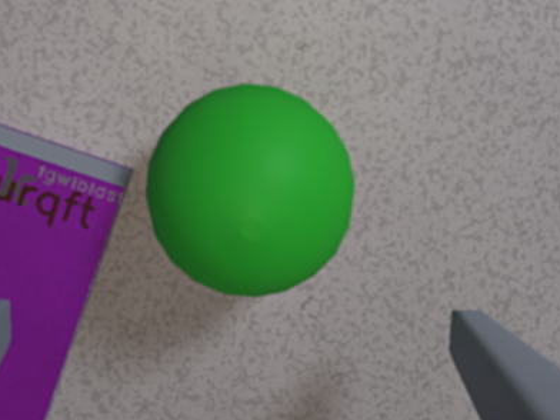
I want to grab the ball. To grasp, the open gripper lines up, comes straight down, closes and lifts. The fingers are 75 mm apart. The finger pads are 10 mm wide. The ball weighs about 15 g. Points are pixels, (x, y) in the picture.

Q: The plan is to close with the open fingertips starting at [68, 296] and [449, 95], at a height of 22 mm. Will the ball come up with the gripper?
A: Yes
